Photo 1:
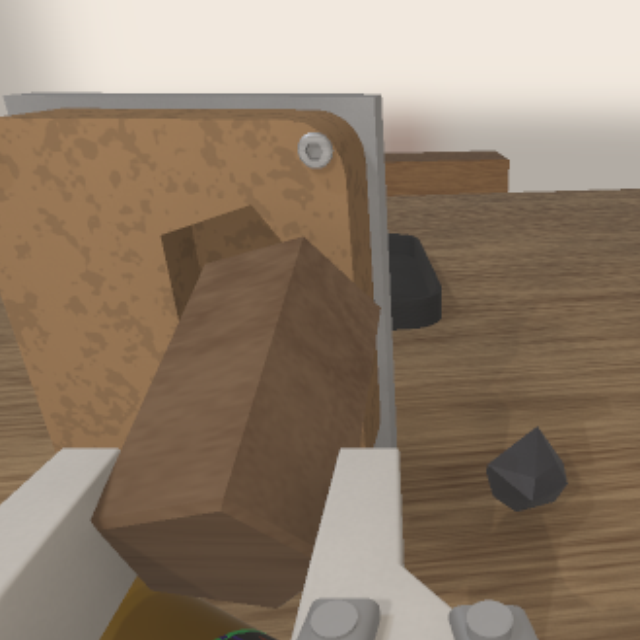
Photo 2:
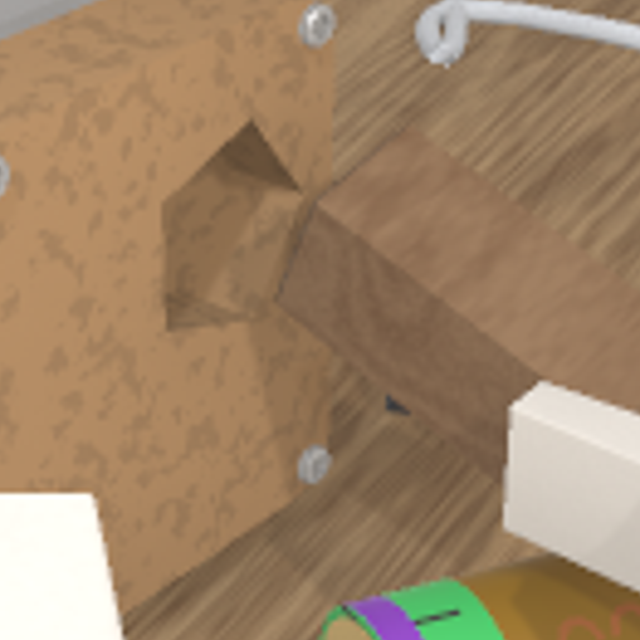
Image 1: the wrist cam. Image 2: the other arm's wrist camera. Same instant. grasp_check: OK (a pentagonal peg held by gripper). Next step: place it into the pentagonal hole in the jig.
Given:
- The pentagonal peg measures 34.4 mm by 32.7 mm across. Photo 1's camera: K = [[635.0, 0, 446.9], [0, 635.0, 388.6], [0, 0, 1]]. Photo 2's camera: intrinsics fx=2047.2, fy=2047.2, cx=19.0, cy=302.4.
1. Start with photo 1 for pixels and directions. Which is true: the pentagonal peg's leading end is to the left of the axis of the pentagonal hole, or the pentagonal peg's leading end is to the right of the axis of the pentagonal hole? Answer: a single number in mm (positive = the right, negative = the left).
15.7

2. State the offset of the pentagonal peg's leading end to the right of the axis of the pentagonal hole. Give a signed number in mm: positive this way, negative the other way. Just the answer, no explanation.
15.7

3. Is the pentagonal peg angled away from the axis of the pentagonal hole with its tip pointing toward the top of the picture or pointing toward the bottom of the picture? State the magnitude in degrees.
up, 21 degrees

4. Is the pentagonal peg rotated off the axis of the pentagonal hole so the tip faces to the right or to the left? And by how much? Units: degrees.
left, 1 degree

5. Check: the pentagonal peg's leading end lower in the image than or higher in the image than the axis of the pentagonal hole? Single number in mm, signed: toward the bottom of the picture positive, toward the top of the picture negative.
-0.4
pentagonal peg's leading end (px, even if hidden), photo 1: (293, 302)
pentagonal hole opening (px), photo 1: (237, 285)
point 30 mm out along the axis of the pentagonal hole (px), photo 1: (179, 340)
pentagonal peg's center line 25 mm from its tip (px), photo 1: (266, 396)
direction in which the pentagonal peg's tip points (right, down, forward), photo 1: [0.04, -0.76, 0.65]
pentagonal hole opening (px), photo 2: (228, 234)
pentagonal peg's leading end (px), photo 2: (348, 217)
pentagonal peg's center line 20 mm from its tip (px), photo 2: (446, 292)
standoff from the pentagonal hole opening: 11.2 mm
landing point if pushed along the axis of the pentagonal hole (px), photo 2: (292, 197)
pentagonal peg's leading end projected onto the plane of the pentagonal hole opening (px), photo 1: (307, 285)

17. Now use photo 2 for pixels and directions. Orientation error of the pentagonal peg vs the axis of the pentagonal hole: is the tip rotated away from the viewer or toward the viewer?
toward
